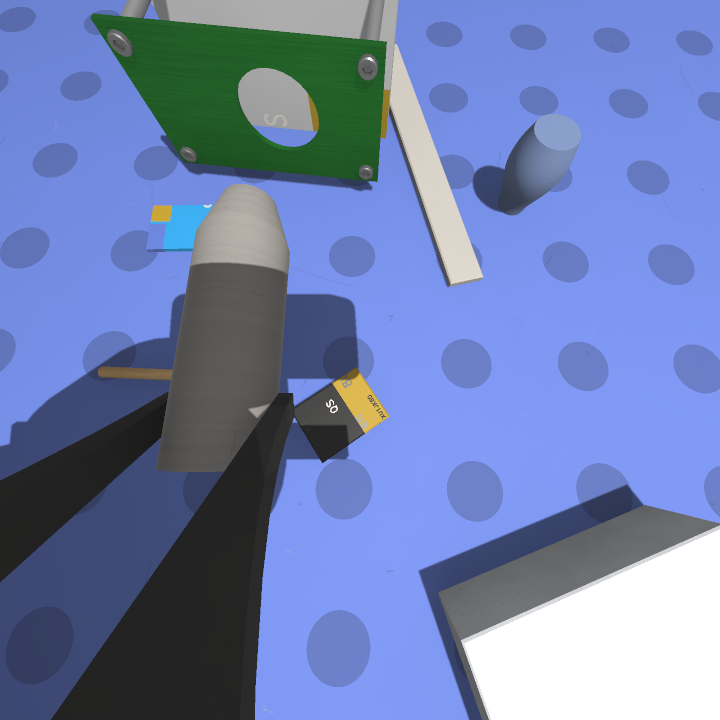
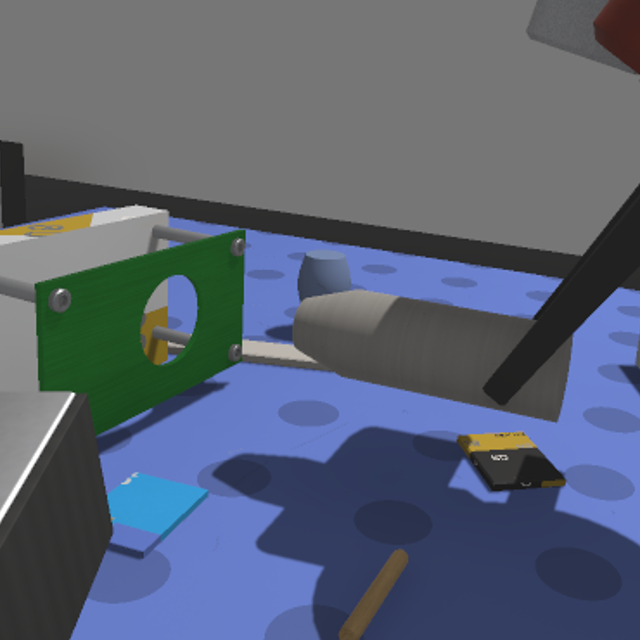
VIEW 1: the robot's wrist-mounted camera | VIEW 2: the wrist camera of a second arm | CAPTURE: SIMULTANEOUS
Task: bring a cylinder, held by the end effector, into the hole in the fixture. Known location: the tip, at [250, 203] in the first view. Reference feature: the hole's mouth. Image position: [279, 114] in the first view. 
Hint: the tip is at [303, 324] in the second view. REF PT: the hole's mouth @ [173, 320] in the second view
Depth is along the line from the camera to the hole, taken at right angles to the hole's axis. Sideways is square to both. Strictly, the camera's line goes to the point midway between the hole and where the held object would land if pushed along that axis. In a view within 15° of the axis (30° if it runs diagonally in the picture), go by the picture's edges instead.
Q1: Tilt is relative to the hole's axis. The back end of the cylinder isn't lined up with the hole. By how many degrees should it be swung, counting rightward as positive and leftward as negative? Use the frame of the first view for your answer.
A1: -5°
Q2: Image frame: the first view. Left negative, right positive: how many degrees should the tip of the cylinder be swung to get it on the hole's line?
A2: 5°
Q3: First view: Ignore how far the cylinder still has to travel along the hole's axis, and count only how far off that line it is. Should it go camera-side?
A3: No.
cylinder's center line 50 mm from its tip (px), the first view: [232, 355]
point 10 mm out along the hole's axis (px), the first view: [274, 134]
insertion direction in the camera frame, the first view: [0.11, -0.96, 0.25]
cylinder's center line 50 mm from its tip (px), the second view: [462, 354]
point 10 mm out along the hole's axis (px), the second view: [197, 326]
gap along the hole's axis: 49 mm
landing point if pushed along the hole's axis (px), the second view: [177, 294]
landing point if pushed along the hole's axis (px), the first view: [277, 90]
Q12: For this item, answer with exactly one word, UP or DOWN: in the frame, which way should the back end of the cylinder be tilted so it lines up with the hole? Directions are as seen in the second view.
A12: DOWN
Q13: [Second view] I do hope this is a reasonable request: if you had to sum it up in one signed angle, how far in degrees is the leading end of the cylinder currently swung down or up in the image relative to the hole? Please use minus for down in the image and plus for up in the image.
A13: -2°
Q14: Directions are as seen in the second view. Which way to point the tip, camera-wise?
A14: Away from the camera.
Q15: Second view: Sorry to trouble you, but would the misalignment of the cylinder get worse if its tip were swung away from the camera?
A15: No
